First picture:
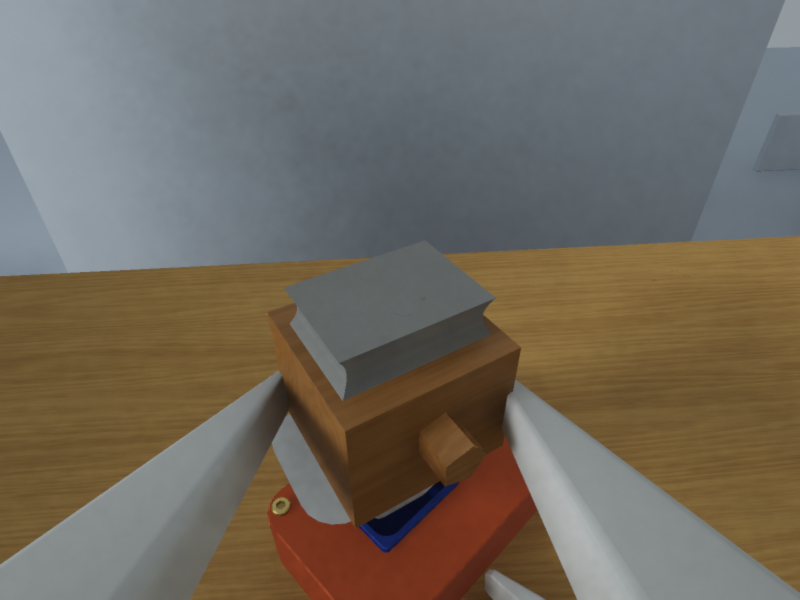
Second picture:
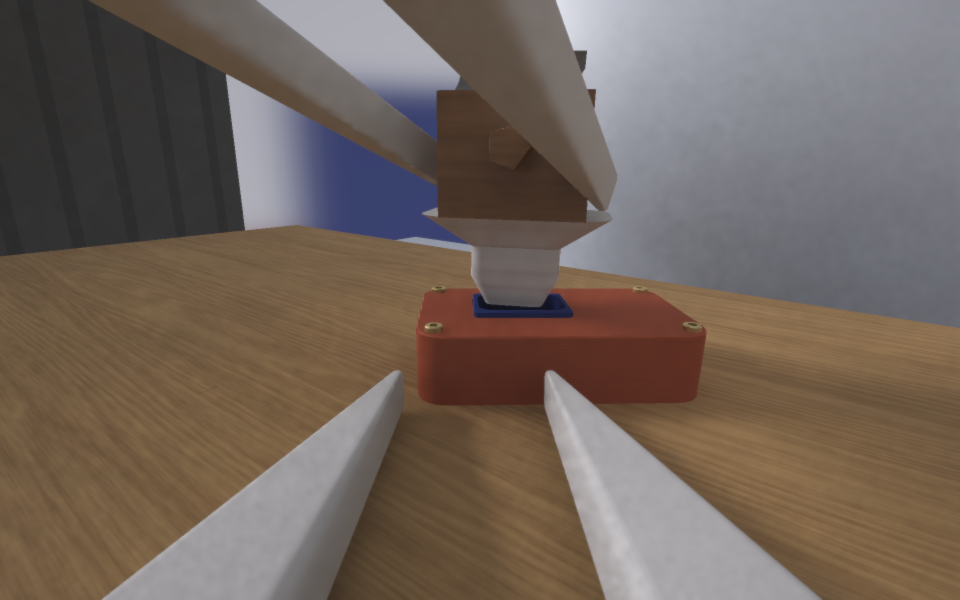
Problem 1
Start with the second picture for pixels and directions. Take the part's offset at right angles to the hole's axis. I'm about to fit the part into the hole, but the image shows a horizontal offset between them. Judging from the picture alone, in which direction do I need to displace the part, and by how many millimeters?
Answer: Right, 2 mm.
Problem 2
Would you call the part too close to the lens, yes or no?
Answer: No
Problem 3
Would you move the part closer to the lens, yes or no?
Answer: Yes
